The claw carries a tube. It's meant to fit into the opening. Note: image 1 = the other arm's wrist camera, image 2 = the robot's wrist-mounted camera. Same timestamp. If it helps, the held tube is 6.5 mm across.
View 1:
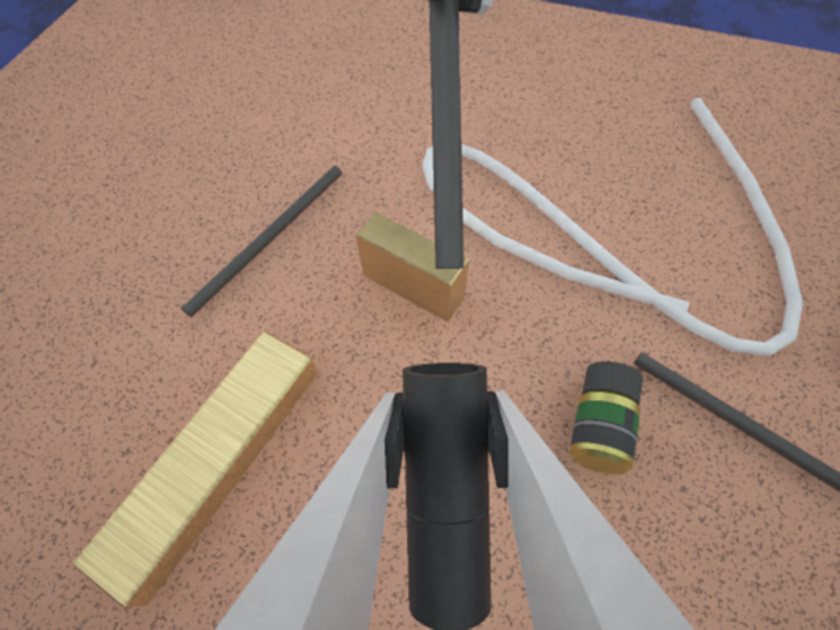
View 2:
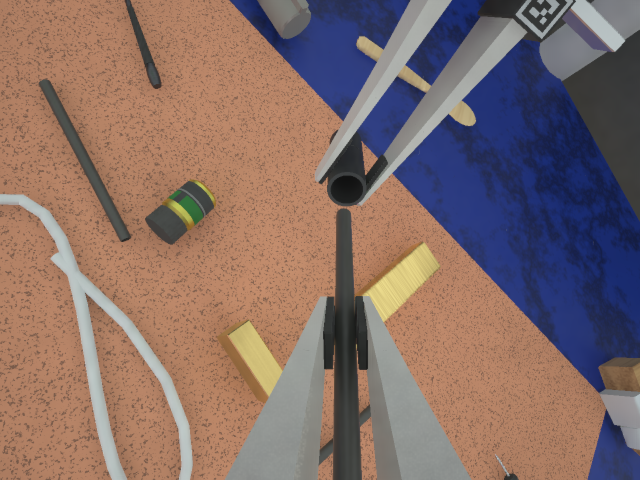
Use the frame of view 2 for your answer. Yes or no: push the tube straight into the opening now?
Yes. It's lined up and straight, so push it straight in.
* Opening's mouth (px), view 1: (444,368)
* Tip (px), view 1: (449,268)
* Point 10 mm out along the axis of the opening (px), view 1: (443,324)
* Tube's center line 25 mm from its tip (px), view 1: (447,155)
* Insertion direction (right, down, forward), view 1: [0.03, 1.00, 0.06]
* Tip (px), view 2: (343,214)
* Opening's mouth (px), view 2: (346,189)
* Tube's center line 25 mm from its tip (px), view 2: (344,250)
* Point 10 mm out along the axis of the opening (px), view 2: (347,200)
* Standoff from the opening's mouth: 22.5 mm
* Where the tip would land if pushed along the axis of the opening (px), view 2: (343,188)
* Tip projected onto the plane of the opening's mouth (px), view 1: (451,368)
